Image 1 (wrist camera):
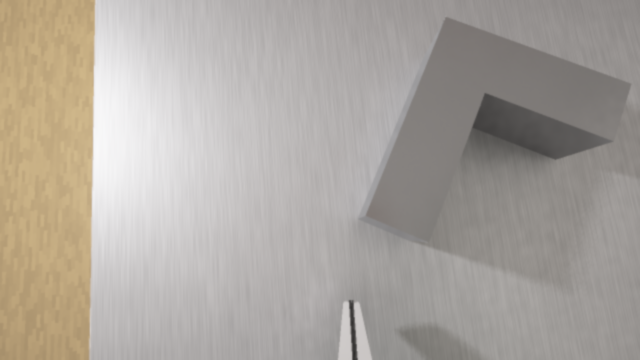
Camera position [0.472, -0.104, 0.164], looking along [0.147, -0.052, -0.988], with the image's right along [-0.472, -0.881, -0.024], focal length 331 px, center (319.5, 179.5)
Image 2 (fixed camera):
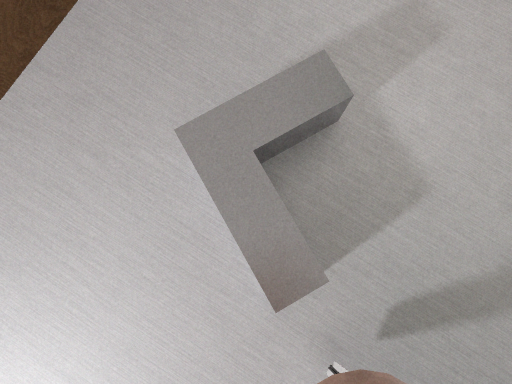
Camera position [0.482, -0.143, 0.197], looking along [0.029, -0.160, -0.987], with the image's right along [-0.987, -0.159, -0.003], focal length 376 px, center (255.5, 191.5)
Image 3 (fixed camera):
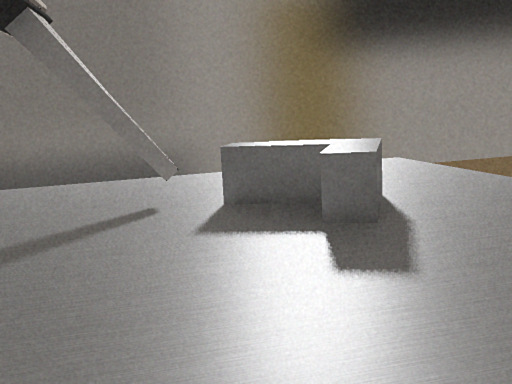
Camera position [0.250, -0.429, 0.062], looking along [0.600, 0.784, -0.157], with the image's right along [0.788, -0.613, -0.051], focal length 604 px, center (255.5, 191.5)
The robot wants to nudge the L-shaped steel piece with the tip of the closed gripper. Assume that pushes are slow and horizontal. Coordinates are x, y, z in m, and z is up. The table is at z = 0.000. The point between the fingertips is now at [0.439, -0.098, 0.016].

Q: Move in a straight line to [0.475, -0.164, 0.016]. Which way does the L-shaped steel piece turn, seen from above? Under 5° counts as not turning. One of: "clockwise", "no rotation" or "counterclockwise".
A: no rotation

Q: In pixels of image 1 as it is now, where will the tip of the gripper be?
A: [439, 162]

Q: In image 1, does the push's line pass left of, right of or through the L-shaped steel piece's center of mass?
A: Through it

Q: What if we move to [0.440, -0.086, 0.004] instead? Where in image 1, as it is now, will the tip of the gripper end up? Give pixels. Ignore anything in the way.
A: [325, 312]

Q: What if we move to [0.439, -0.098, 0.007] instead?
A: [349, 303]

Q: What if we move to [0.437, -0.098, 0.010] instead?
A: [353, 309]

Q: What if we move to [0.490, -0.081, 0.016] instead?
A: [262, 219]

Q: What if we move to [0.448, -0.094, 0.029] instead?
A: [332, 300]
